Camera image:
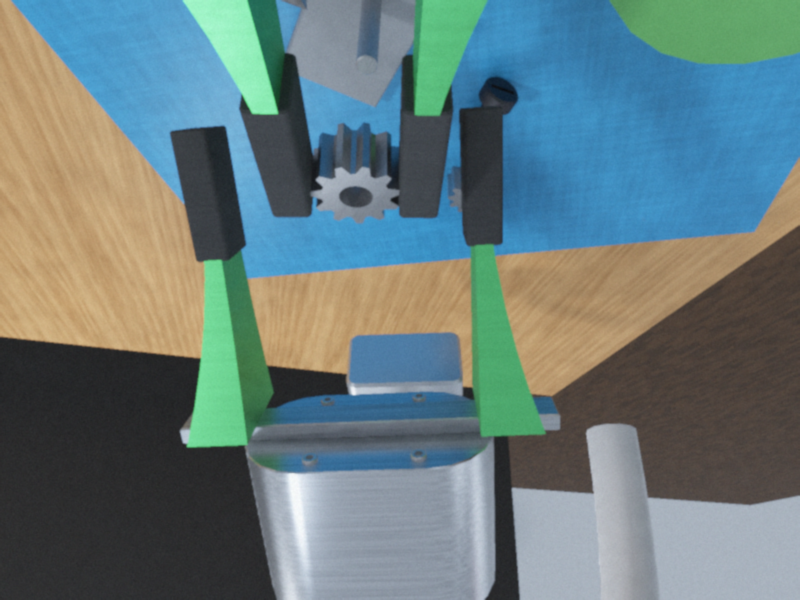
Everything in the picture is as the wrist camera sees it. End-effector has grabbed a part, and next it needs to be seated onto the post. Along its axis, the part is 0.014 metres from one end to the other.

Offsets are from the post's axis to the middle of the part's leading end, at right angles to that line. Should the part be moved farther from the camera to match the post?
Yes
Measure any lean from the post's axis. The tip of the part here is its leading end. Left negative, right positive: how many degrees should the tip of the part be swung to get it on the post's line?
2°
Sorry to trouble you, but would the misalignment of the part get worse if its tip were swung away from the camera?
No
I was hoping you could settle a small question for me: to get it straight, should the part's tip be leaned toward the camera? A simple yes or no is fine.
No
